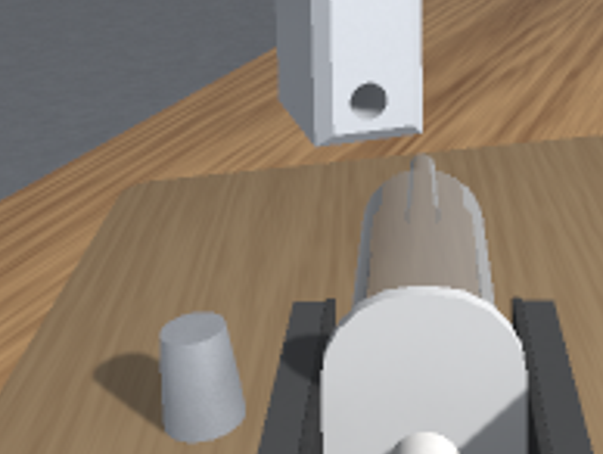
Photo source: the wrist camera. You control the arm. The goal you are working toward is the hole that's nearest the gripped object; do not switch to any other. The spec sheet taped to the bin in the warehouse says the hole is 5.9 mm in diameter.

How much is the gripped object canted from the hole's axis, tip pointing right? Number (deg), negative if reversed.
20

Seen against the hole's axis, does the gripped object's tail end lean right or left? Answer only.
Left

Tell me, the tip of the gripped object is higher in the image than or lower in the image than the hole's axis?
Lower

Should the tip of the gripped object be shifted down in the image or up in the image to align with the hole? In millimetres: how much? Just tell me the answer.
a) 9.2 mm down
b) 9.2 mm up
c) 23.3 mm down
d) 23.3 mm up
b
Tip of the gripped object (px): (422, 165)
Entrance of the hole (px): (368, 101)
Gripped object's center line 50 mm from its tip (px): (423, 338)
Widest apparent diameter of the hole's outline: 39 px
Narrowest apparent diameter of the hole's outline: 35 px
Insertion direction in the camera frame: [-0.34, -0.19, 0.92]
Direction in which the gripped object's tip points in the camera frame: [0.01, -0.19, 0.98]
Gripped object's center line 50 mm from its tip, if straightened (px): (584, 326)
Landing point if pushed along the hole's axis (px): (410, 153)
